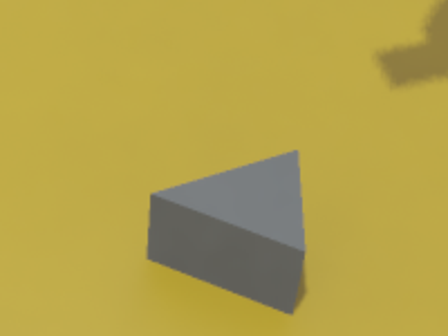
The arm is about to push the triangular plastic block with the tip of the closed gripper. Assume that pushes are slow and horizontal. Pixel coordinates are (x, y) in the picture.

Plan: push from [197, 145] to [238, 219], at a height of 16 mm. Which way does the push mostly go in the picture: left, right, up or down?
down

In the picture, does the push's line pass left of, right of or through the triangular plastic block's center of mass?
Through it

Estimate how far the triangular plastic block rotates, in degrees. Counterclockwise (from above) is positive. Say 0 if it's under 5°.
0
